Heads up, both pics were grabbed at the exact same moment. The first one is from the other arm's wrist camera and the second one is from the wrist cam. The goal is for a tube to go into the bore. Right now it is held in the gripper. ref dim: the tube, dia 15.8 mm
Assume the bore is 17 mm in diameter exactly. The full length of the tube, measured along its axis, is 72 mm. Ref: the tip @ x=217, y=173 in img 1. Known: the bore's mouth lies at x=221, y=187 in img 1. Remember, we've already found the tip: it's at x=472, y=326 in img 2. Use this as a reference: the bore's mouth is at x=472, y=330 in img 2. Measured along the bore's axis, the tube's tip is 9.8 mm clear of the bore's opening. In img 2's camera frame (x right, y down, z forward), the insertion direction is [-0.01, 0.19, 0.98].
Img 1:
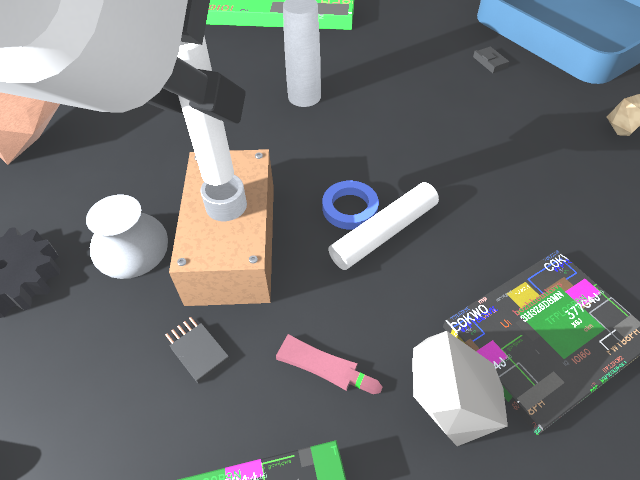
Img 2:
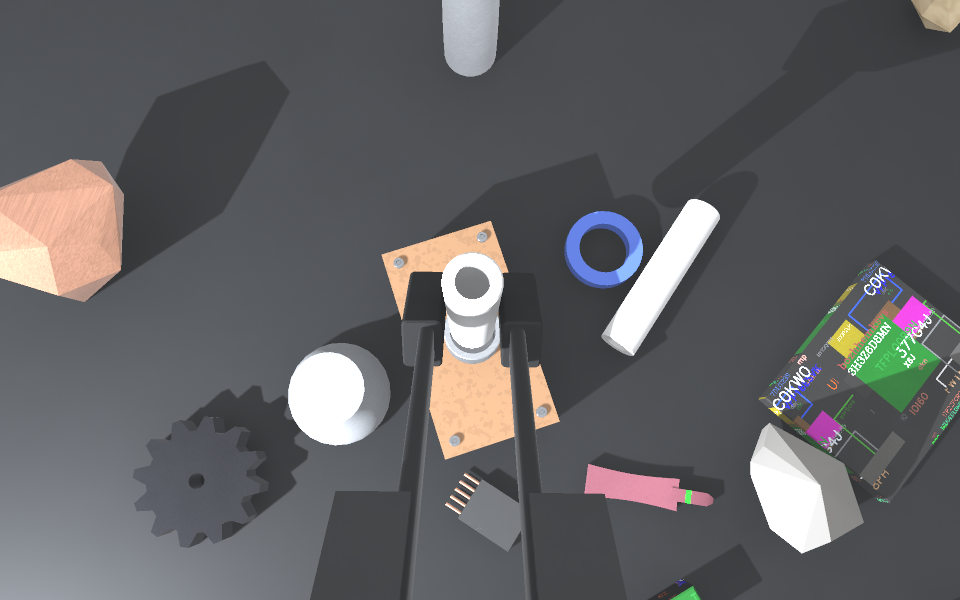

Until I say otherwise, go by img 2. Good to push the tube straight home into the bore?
Yes. It's lined up and straight, so slide it straight in.
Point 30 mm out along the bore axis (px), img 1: x=210, y=142
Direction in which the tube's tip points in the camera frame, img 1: [0.02, 0.60, 0.80]
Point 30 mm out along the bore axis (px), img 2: x=473, y=316
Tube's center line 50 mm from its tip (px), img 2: x=472, y=298
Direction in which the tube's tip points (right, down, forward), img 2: [0.00, 0.19, 0.98]
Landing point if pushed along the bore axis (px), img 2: x=471, y=330
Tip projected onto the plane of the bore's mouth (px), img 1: x=221, y=187

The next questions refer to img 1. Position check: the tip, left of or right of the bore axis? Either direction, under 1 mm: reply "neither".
neither
